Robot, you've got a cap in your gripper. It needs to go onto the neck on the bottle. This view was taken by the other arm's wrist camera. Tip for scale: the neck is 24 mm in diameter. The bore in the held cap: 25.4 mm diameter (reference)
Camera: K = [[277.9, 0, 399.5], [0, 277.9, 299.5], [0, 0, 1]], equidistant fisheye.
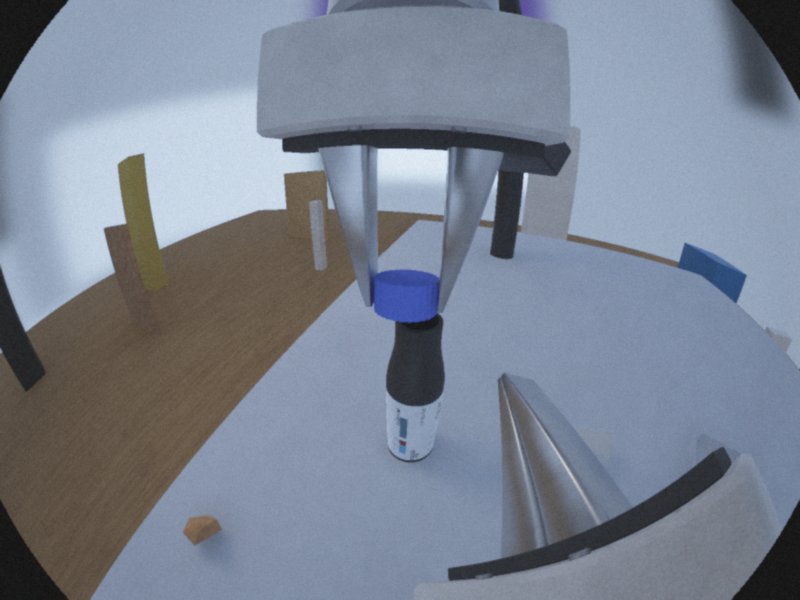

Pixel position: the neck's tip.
(419, 319)
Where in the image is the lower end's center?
(405, 309)
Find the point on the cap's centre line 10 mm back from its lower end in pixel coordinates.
(406, 288)
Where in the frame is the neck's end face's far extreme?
(419, 307)
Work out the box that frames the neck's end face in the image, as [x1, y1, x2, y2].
[396, 307, 442, 332]
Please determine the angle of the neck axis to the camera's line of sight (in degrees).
57
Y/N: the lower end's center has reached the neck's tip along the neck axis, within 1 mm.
no
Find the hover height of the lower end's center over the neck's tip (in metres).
0.0087
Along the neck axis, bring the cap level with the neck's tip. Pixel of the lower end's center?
(405, 325)
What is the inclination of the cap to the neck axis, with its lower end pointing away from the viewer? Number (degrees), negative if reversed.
-9
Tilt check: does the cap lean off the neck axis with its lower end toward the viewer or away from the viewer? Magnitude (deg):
9° toward
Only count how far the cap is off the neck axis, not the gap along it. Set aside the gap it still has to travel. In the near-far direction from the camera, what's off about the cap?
It's too near the camera.
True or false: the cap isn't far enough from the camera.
True
